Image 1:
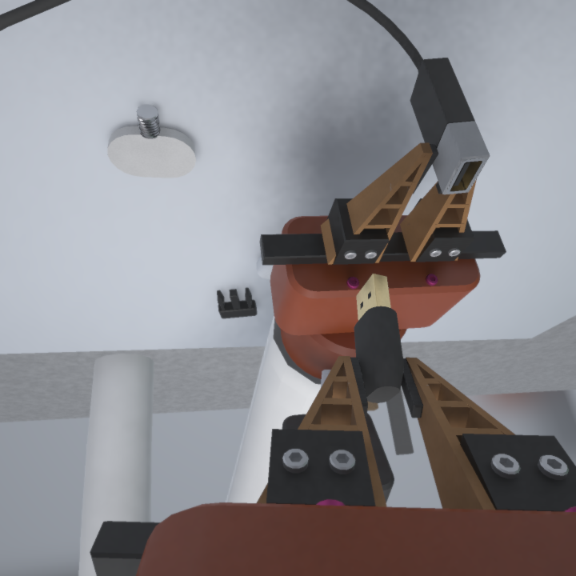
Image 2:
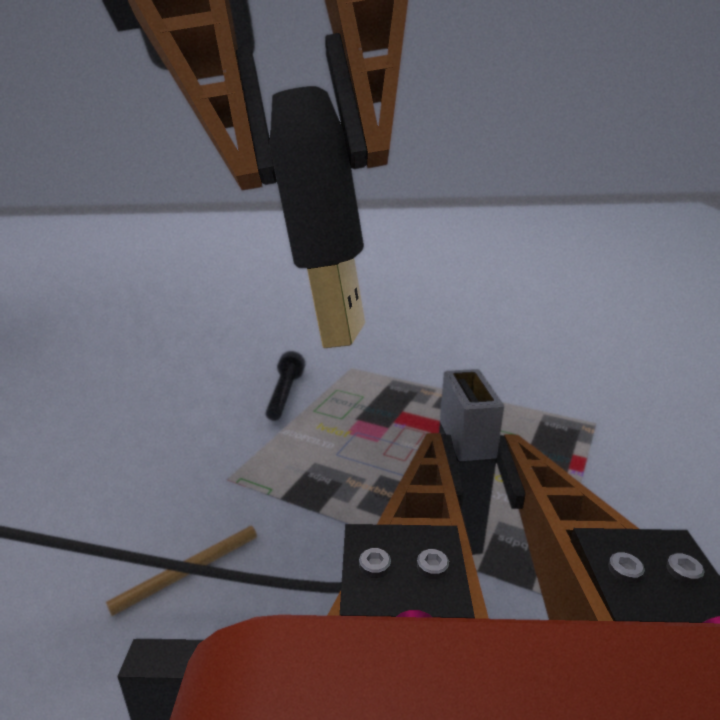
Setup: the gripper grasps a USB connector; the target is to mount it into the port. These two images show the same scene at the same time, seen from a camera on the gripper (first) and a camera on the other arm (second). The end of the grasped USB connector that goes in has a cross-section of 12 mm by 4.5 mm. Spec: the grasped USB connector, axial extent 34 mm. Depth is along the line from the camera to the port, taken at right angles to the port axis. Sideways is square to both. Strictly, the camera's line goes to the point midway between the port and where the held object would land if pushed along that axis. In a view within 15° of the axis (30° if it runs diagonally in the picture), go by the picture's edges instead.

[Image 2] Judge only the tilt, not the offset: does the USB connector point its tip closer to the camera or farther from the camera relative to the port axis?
Closer
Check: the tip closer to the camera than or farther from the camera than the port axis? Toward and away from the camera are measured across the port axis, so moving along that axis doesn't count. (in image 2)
Closer
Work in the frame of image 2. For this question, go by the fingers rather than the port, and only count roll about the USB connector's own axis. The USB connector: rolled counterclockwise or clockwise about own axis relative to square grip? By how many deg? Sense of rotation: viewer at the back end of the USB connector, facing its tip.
Clockwise, 17 degrees
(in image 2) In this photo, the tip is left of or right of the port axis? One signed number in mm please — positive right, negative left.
-23.0
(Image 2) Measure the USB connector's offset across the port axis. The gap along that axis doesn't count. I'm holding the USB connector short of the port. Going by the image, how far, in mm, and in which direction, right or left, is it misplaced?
23.0 mm, left
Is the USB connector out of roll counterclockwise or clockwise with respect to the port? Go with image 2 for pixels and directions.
Clockwise
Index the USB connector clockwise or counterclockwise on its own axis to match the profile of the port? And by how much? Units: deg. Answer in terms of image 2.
Counterclockwise, 17 degrees
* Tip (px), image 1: (370, 286)
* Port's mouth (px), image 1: (465, 176)
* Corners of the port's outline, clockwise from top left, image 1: (464, 162), (483, 160), (466, 190), (449, 191)
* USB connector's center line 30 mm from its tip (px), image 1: (380, 378)
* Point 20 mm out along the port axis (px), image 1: (488, 235)
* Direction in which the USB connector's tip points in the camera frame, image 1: [0.03, -0.81, 0.59]
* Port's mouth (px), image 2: (472, 386)
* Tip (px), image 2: (345, 335)
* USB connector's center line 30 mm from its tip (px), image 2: (307, 128)
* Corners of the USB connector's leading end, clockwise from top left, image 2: (339, 326), (366, 323), (352, 346), (322, 349)
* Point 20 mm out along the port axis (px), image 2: (482, 296)
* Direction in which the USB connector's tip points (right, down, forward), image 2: [0.17, 0.94, 0.30]
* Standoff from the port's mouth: 22.0 mm
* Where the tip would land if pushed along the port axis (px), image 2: (346, 452)
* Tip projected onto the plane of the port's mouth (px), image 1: (356, 225)
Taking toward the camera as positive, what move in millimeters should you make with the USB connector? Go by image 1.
6.2 mm
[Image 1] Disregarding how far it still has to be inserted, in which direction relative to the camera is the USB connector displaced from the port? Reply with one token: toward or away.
away
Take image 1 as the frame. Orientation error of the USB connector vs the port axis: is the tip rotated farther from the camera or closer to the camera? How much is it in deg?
Farther, 13 degrees
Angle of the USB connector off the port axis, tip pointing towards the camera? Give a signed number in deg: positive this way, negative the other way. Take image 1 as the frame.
-13
